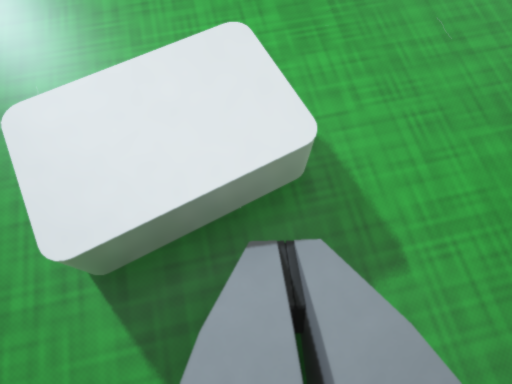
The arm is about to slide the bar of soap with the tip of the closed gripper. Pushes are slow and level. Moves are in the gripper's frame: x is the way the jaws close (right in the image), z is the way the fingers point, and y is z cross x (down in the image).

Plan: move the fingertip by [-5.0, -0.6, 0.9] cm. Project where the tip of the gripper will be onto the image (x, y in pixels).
[117, 221]

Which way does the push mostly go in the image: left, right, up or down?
left

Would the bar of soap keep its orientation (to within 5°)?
No

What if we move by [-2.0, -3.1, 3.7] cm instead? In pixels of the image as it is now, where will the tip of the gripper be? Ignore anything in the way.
[217, 110]
